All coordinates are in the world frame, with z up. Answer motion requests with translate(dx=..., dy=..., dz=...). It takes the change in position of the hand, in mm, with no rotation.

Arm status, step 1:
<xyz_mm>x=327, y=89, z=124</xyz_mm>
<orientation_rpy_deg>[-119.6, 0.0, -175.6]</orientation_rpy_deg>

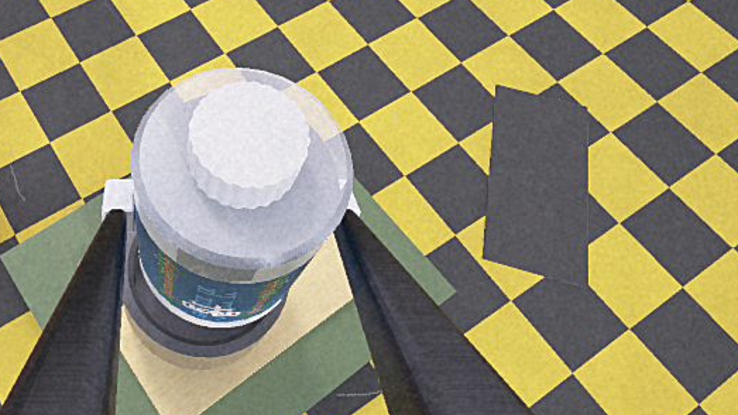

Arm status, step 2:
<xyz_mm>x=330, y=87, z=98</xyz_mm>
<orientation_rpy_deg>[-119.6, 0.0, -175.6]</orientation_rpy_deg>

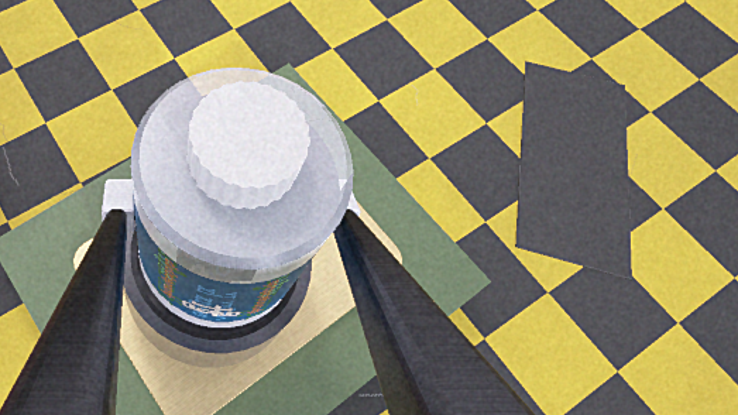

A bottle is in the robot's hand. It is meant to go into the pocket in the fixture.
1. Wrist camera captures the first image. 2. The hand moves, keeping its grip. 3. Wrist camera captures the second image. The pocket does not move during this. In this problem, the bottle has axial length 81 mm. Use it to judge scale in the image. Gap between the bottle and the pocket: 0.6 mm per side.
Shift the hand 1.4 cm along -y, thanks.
translate(dx=0, dy=-14, dz=0)
